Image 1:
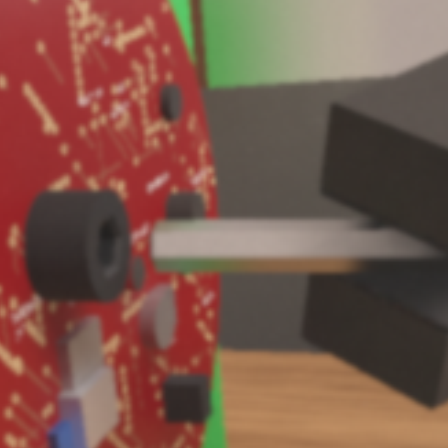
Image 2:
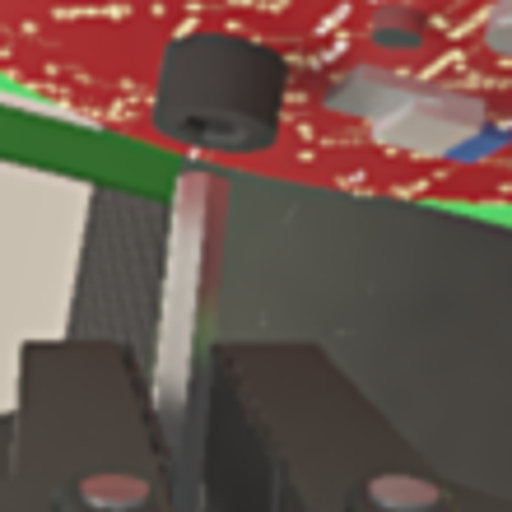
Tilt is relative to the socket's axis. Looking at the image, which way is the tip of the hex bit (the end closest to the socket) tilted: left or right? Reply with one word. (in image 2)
left
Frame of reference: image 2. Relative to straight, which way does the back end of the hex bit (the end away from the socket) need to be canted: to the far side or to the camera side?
Far side
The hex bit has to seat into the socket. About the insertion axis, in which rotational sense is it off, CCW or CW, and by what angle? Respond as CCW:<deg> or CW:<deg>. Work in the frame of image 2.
CCW:9
